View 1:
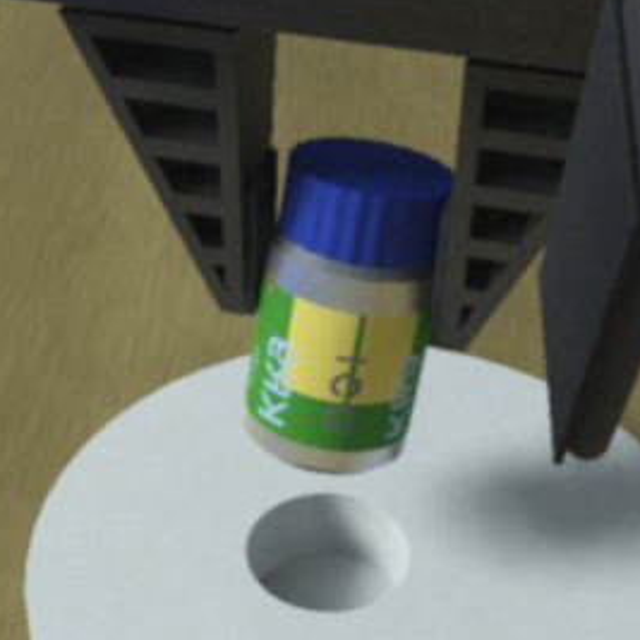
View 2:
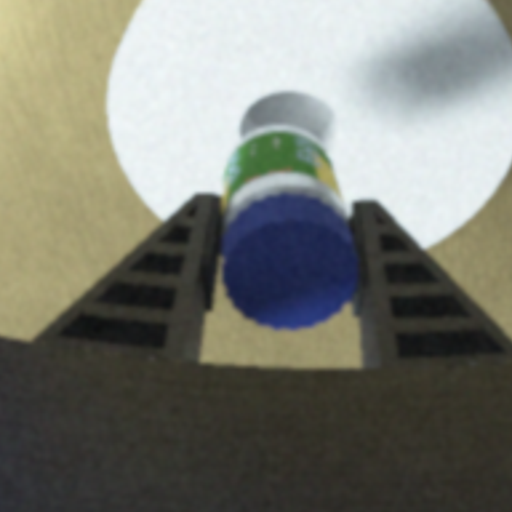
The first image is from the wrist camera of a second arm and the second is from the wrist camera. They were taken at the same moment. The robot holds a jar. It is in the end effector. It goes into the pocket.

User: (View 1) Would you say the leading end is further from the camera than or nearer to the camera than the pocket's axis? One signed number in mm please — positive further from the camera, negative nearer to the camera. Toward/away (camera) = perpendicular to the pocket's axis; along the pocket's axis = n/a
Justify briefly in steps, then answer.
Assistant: View 1: leading end at (322, 438), pocket at (327, 550)
View 2: leading end at (278, 173), pocket at (289, 133)
Let g be the gap along the axis, d the offset away from view 1's camera, and s the offset to the right in view 1
s ≈ -1.8 mm
In view 1 it looks 20.5 mm out along the axis: 0.69 g + 0.72 d = 20.5
In view 2 it looks 11.2 mm out along the axis: 0.6 g - 0.78 d - 0.17 s = 11.2
Solving: g = 24.6 mm, d = 4.9 mm
=> 4.9
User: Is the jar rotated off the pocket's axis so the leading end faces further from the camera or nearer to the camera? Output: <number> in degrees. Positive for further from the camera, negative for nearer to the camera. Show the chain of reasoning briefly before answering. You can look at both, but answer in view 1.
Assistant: Leading end at (322, 438)
50 mm back along its center line: (372, 175)
If it were straight, that would be at (330, 205)
The difference has a component of 40.4 px further from the camera
At about 3.44 px/mm, that's 40.4 / 3.44 = 11.7 mm
Its back end leans asin(11.7 / 50) = 14° that way, so its leading end points nearer to the camera
=> -14
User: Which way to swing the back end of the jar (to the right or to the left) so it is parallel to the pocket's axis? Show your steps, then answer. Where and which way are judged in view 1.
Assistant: Leading end at (322, 438)
50 mm back along its center line: (372, 175)
If it were straight, that would be at (330, 205)
The difference has a component of 41.0 px to the right
At about 6.14 px/mm, that's 41.0 / 6.14 = 6.7 mm
Its back end leans asin(6.7 / 50) = 8° that way, so its leading end points to the left
=> Left
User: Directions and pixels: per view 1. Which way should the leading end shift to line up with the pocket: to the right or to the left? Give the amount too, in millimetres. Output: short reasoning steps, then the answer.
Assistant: Leading end at (322, 438), pocket at (327, 550)
Gap along the axis ≈ 24.6 mm
Pushed straight in, it lands at (318, 531)
Its miss has a component of 9.5 px to the left
Scale that way ≈ 5.16 px/mm
Offset = 9.5 / 5.16 = 1.8 mm
=> 1.8 mm right
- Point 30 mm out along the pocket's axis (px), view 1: (332, 434)
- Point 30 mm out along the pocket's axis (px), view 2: (287, 198)
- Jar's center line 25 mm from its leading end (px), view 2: (283, 216)
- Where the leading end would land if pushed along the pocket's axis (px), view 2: (281, 121)
